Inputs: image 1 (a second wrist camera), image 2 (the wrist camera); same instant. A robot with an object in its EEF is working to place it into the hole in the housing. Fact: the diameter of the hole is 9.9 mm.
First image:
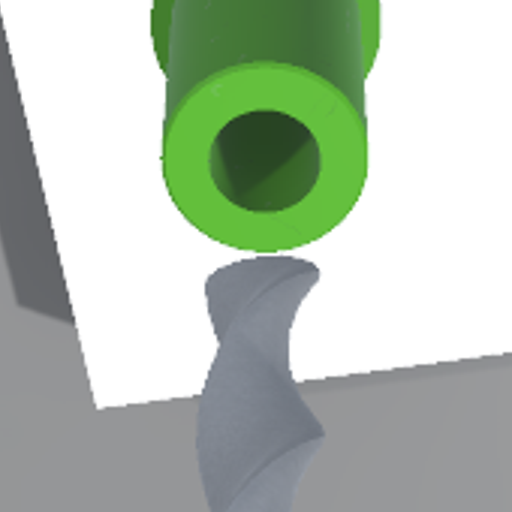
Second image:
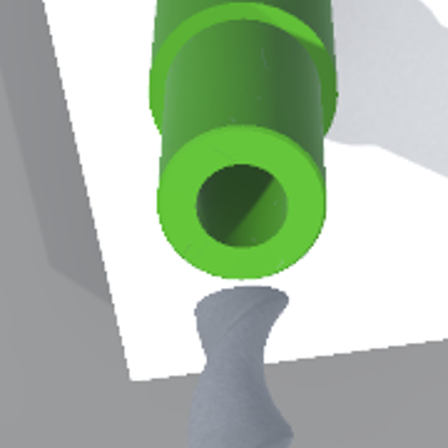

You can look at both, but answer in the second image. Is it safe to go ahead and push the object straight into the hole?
Yes. It's lined up and straight, so push it straight in.
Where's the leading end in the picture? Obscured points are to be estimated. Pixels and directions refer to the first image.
[262, 279]
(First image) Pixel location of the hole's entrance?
[264, 162]
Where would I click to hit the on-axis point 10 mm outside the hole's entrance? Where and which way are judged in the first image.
[264, 216]
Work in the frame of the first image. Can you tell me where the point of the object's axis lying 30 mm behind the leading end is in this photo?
[260, 488]
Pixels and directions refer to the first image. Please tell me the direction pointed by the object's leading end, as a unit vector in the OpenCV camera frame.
[0.00, -0.63, 0.77]
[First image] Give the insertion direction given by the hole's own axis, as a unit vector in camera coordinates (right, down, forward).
[0.00, -0.63, 0.77]
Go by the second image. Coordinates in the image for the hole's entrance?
[241, 206]
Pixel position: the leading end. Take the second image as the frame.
[242, 304]
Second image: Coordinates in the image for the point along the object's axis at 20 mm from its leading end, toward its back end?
[241, 416]
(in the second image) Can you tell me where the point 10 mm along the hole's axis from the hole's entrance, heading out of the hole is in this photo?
[241, 252]
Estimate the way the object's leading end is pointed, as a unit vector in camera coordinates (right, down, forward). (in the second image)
[0.00, -0.63, 0.77]
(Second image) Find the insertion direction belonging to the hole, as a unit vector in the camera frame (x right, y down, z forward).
[0.00, -0.63, 0.77]
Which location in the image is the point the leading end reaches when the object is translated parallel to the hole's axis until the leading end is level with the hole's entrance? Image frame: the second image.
[242, 206]
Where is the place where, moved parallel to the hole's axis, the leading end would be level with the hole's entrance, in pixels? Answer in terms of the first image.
[263, 162]
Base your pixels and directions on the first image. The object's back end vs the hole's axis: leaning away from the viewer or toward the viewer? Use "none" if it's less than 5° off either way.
none
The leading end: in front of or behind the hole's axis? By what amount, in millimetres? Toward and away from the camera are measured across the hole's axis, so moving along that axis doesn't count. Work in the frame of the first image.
0 mm
